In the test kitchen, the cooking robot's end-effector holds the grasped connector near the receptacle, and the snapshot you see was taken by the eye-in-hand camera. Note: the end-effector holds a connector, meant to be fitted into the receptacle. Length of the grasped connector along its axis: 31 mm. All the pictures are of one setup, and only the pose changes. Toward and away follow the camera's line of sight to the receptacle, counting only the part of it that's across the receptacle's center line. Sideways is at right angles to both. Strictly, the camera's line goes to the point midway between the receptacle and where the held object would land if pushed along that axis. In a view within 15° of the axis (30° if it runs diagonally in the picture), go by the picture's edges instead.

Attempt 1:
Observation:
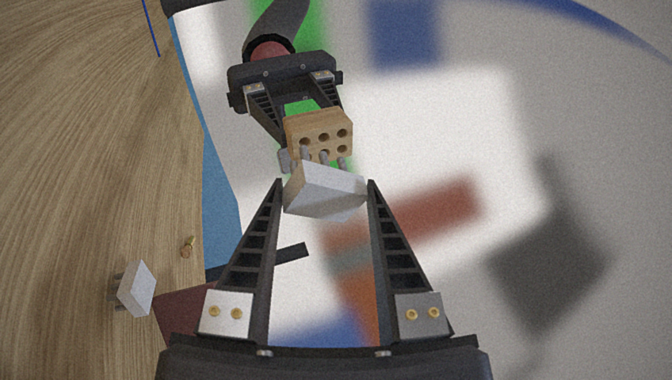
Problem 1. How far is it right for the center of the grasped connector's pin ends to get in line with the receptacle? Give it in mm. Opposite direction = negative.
7.8

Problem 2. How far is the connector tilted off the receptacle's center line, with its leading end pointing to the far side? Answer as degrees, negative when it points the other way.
-3

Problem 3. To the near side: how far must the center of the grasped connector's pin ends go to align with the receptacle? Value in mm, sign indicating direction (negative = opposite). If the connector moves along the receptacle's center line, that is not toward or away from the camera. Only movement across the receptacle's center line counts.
-4.7

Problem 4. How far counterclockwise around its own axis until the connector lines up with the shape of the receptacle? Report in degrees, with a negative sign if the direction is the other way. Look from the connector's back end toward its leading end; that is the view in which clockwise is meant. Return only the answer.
31

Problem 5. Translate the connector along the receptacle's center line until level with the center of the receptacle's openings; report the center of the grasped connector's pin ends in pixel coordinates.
(309, 147)

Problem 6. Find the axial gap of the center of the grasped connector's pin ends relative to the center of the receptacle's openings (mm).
14.4 mm

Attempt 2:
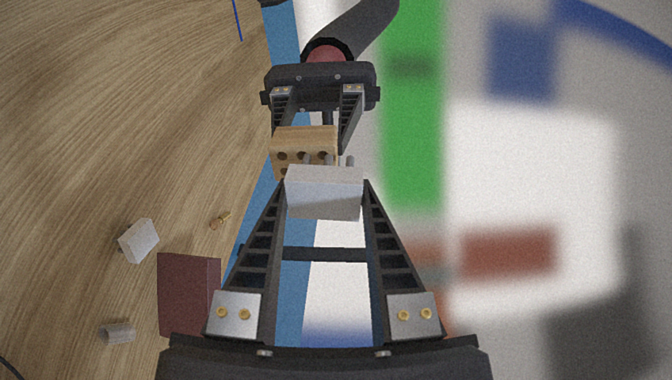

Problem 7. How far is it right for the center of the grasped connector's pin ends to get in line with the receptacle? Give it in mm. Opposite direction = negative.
-14.9

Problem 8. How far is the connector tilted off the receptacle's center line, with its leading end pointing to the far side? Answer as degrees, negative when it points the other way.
3

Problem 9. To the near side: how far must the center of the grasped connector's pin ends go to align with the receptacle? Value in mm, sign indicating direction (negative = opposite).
-4.2

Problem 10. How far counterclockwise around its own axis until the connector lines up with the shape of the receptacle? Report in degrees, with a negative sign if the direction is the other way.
3

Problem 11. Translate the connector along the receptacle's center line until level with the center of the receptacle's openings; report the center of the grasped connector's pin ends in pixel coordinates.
(329, 163)

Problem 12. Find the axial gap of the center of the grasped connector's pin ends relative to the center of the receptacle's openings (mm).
3.1 mm

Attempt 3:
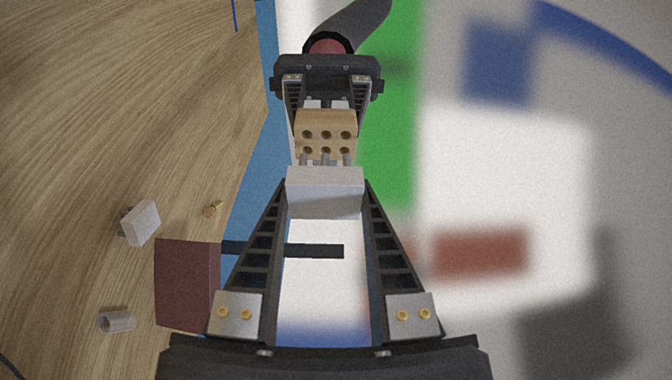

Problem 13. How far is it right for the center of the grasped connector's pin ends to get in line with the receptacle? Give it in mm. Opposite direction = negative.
0.0

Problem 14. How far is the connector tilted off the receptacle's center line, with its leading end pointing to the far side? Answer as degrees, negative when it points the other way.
0

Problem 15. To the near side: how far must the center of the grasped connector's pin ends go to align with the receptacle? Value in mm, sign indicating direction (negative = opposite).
0.0

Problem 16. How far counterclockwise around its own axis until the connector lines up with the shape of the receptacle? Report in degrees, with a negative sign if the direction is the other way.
0

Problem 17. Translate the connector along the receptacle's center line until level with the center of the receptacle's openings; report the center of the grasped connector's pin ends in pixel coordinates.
(325, 143)

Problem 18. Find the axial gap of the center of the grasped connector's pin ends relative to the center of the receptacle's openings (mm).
21.3 mm

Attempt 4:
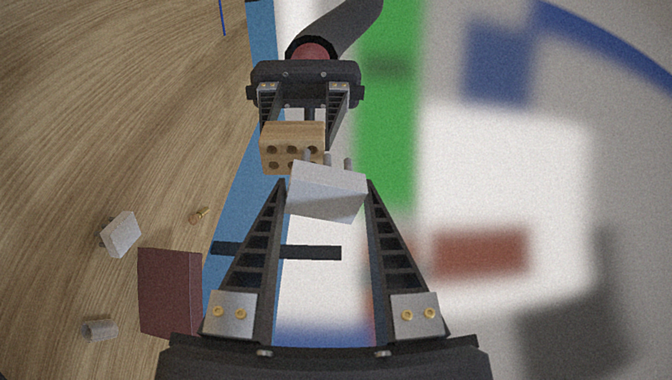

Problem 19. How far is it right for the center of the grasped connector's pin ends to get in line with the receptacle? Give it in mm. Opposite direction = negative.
-19.4

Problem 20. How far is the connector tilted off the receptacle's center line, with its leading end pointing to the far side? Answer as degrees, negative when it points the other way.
0

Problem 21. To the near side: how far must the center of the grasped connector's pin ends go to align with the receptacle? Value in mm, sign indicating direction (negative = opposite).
-4.7

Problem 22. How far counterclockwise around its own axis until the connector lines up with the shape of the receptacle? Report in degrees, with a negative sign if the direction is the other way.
14

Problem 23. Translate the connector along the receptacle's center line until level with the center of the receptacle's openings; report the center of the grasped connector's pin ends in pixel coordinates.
(324, 155)

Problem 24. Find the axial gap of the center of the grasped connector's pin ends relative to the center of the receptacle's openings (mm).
8.8 mm
